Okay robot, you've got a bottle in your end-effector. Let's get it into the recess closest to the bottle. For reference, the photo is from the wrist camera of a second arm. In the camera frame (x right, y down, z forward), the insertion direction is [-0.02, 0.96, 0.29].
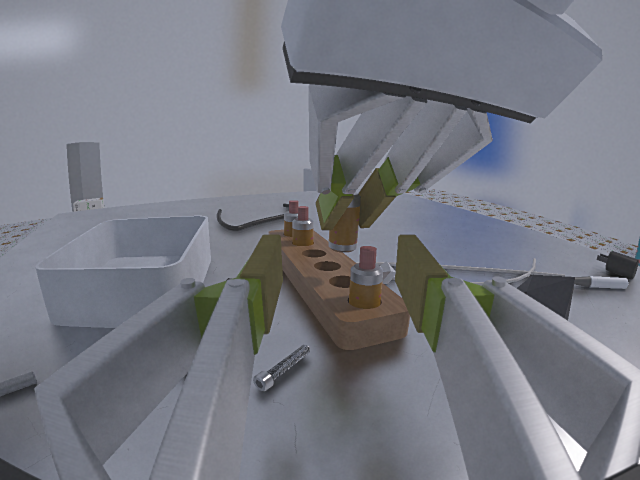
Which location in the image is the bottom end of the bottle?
(342, 248)

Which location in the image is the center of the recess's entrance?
(344, 281)

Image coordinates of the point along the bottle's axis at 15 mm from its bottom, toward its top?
(343, 228)

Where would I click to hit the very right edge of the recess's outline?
(359, 282)

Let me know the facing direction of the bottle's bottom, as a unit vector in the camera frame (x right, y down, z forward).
[-0.04, 0.95, 0.31]

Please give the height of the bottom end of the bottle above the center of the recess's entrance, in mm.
23.4

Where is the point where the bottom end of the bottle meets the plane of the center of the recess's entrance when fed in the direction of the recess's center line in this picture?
(341, 278)

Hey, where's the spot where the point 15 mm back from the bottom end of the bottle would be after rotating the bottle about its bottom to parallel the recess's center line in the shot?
(343, 228)

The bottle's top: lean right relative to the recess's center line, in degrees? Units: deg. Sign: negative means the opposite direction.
1

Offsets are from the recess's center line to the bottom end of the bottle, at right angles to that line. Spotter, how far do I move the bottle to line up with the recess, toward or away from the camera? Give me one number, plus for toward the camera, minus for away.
+4.7 mm

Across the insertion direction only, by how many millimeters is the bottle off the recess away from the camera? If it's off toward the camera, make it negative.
+4.7 mm

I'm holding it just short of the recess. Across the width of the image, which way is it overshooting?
To the left.

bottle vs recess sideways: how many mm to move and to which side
2.1 mm, right
